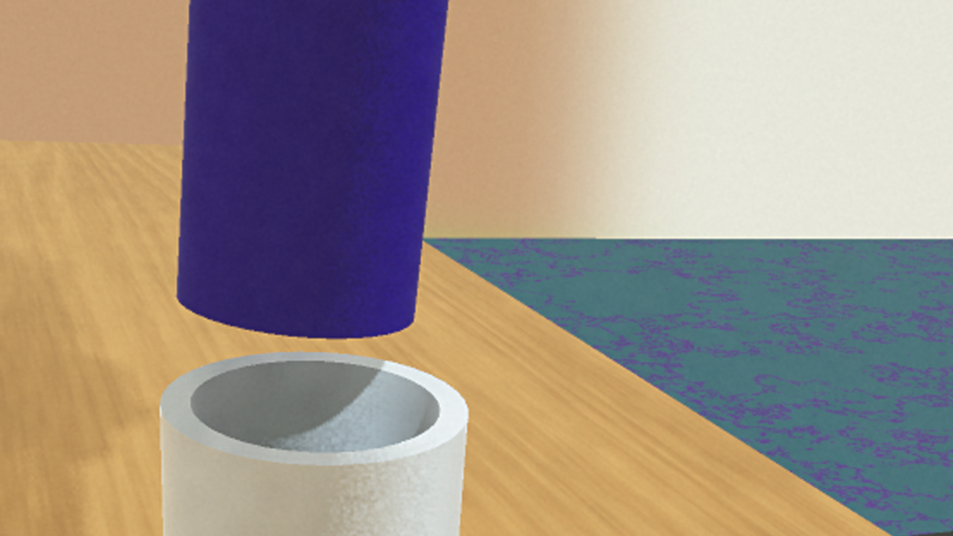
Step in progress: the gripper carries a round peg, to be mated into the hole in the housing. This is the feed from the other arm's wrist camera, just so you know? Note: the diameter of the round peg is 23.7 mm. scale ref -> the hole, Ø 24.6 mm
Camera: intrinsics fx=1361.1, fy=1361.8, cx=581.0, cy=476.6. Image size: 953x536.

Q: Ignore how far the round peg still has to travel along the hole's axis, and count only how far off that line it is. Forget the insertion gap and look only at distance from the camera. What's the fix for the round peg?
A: Move it toward the camera.

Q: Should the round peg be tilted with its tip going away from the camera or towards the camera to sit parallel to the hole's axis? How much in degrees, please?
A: 3 degrees away
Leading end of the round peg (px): (297, 304)
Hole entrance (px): (317, 403)
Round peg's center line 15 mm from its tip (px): (309, 155)
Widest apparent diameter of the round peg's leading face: 238 px
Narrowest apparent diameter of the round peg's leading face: 60 px
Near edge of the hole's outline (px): (317, 452)
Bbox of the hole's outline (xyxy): [190, 360, 439, 452]
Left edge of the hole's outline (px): (190, 399)
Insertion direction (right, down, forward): [-0.10, 0.91, 0.41]
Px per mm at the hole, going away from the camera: 3.7
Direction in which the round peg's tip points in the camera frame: [-0.15, 0.93, 0.35]
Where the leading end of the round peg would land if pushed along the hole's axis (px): (296, 380)
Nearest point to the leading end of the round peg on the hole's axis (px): (319, 324)
